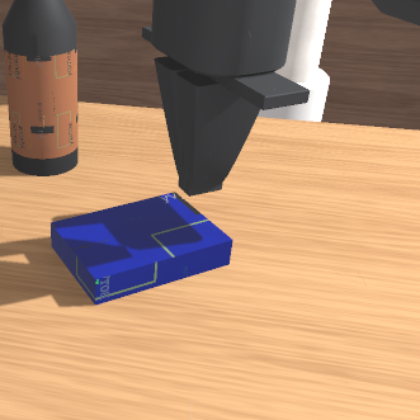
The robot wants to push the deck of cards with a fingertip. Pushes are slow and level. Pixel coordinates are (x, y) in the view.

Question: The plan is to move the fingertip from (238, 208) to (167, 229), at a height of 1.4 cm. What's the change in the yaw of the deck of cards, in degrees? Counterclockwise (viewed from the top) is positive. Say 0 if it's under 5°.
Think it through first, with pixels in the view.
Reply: In the view, it goes mostly left.
The center of mass is at (138, 243). Projected to the push's height, it's at (139, 236).
The push's line passes through the center of mass.
Pushing left, through the center of mass, slides it with almost no turn.
Answer: 0
